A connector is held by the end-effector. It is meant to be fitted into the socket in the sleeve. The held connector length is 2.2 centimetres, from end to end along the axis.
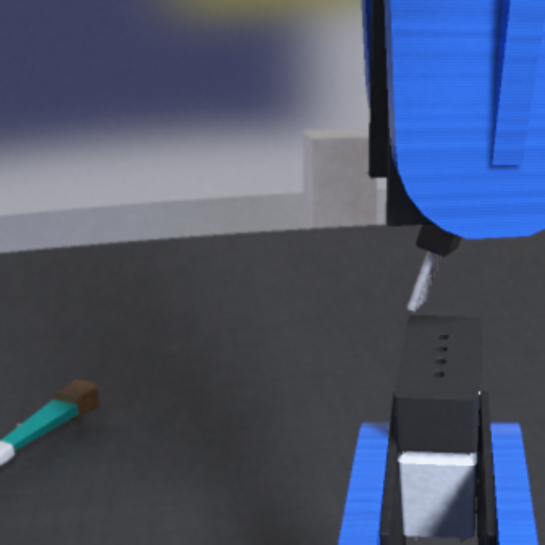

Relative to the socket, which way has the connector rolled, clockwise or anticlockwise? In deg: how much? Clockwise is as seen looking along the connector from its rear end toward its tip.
7° clockwise
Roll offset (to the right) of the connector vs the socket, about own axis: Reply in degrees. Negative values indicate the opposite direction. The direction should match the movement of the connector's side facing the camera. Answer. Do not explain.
-7
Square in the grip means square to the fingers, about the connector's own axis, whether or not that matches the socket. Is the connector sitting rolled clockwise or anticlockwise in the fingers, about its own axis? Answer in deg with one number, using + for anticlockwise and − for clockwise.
-27
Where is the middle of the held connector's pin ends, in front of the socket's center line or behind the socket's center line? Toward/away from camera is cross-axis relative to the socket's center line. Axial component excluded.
behind
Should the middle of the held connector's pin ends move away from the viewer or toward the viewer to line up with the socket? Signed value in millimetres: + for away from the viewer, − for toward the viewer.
-0.7
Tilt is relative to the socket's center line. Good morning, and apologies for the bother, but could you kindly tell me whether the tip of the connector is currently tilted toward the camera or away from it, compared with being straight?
Toward
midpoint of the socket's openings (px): (440, 354)
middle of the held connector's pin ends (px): (416, 304)
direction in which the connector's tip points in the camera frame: [-0.34, 0.92, 0.19]
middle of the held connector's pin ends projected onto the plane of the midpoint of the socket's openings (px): (418, 351)
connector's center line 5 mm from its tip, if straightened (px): (415, 265)
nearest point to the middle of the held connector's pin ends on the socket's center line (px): (440, 307)
